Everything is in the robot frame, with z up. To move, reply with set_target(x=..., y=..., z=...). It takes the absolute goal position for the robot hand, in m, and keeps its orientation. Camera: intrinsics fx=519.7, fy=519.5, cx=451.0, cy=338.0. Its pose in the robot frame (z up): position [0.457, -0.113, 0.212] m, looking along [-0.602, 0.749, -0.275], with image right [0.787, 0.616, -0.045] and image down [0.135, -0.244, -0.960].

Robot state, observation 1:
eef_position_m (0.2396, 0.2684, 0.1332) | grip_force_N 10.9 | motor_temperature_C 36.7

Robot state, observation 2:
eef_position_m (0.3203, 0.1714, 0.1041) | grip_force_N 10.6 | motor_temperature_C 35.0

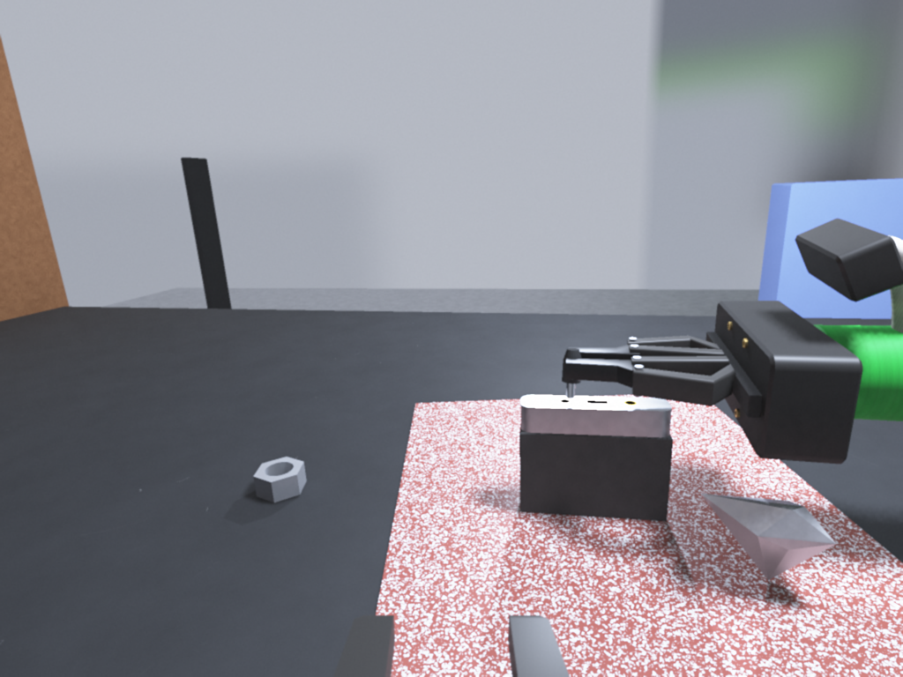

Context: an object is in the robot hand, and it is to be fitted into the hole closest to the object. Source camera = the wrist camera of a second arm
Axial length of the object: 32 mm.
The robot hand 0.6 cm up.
set_target(x=0.3203, y=0.1714, z=0.1101)

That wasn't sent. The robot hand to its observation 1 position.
set_target(x=0.2396, y=0.2684, z=0.1332)
